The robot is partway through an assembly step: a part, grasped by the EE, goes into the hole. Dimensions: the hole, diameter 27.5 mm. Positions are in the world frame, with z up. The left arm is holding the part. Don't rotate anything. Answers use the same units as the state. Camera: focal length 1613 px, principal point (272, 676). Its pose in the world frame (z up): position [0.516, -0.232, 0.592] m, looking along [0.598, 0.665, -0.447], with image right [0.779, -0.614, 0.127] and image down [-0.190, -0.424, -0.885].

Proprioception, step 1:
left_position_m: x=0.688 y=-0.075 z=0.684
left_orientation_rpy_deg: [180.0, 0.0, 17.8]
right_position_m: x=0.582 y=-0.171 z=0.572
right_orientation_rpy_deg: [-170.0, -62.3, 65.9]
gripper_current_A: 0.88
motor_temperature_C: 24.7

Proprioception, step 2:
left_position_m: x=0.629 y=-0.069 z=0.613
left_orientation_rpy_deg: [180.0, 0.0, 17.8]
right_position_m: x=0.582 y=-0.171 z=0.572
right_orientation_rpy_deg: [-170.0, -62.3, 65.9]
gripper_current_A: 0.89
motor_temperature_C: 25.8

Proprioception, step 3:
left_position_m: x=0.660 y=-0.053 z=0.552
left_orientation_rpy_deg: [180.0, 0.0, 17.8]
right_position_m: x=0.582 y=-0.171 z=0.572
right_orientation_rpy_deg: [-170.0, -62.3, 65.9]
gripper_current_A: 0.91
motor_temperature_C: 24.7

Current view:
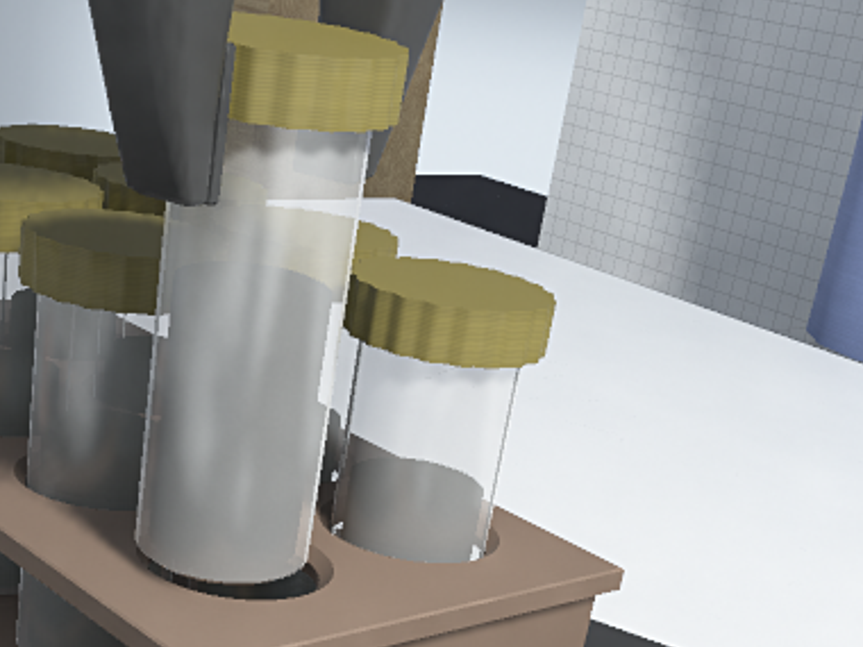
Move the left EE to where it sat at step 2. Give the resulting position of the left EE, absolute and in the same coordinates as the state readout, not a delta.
x=0.629 y=-0.069 z=0.613
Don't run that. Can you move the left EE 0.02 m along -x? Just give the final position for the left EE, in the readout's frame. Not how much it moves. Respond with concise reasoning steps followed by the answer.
Now at x=0.660 y=-0.053 z=0.552
Move by x=-0.020 y=0.000 z=0.000
x: 0.660 - 0.020 = 0.640
y: -0.053 + 0.000 = -0.053
z: 0.552 + 0.000 = 0.552
So: x=0.640 y=-0.053 z=0.552
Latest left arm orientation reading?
[180.0, 0.0, 17.8]
